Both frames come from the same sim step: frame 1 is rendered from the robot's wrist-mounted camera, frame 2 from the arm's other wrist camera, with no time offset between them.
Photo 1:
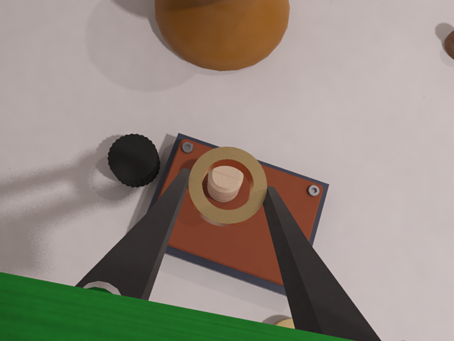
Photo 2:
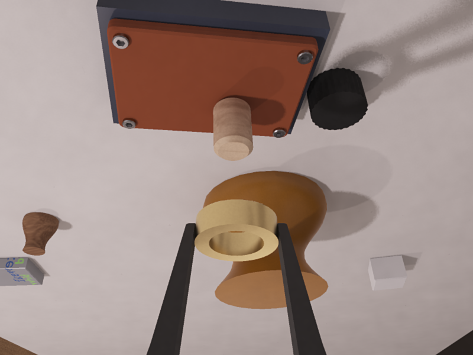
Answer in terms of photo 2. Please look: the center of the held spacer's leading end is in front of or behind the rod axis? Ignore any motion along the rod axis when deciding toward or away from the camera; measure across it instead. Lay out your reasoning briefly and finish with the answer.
Photo 2: leading end at (236, 220), rod at (233, 151)
Photo 1: leading end at (225, 189), rod at (226, 174)
Let g be the gap along the axis, d the offset away from photo 2's camera, and s the offset to the right in photo 2
s ≈ 0.0 mm
In photo 2 it looks 24.6 mm out along the axis: 0.79 g + 0.61 d = 24.6
In photo 1 it looks -5.6 mm out along the axis: 0.27 g + 0.96 d - 0.06 s = -5.6
Solving: g = 45.5 mm, d = -18.6 mm
So: In front

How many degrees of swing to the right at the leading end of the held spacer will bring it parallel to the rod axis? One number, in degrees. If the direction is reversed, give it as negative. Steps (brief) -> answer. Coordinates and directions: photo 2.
Leading end at (236, 220)
10 mm back along its center line: (236, 245)
If it were straight, that would be at (237, 245)
The difference has a component of 1.1 px to the left
At about 2.89 px/mm, that's 1.1 / 2.89 = 0.4 mm
Its rear end leans asin(0.4 / 10) = 2° that way, so its leading end points to the right
So: -2

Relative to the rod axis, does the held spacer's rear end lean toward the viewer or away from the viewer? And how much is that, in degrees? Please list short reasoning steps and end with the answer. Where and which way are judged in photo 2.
Leading end at (236, 220)
10 mm back along its center line: (236, 245)
If it were straight, that would be at (237, 245)
The difference has a component of 0.2 px toward the viewer
At about 1.24 px/mm, that's 0.2 / 1.24 = 0.2 mm
Its rear end leans asin(0.2 / 10) = 1° that way, so its leading end points away from the viewer
So: 1° toward
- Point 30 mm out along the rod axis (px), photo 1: (230, 156)
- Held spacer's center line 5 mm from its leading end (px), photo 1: (226, 186)
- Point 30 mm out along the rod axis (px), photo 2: (236, 209)
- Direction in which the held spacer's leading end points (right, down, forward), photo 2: [0.00, -0.82, 0.57]
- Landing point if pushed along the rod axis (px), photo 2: (232, 124)
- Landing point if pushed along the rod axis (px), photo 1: (219, 210)

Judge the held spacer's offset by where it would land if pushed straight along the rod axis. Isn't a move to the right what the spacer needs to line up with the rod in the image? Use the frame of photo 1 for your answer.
Yes

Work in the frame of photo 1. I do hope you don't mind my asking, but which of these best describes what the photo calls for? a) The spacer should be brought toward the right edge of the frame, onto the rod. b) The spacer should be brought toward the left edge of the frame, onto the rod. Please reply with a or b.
a

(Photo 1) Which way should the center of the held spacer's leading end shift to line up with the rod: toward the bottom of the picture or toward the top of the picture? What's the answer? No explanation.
Up
